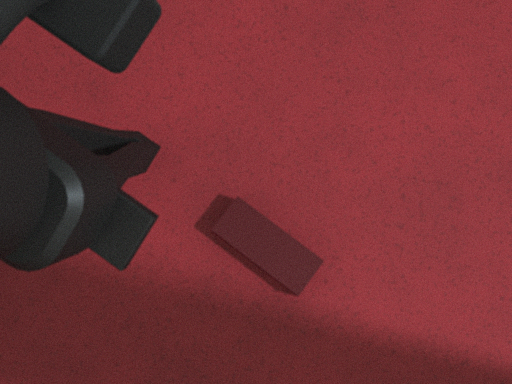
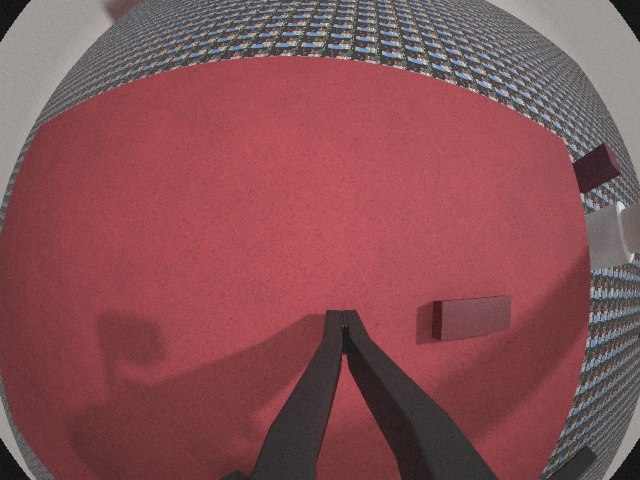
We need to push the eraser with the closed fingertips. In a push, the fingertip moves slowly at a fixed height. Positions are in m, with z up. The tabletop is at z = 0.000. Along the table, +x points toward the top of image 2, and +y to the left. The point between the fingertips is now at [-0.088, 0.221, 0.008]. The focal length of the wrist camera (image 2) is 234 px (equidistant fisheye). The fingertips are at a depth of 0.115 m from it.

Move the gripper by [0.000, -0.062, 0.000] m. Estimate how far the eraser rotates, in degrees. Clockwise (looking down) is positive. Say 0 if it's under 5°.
0
